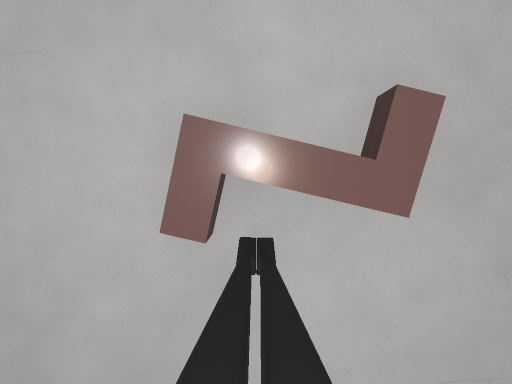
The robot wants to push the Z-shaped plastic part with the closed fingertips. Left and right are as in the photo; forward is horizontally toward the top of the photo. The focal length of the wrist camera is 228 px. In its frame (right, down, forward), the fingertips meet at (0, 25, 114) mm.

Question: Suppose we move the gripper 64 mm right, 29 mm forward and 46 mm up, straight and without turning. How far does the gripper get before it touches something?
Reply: All the way

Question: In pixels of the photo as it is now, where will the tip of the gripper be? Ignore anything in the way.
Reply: (481, 194)
